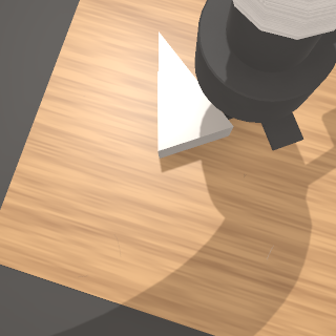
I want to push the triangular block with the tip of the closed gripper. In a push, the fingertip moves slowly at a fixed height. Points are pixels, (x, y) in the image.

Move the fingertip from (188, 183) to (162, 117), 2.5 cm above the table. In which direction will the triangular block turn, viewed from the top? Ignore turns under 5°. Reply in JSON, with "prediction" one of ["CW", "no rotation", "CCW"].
{"prediction": "CW"}
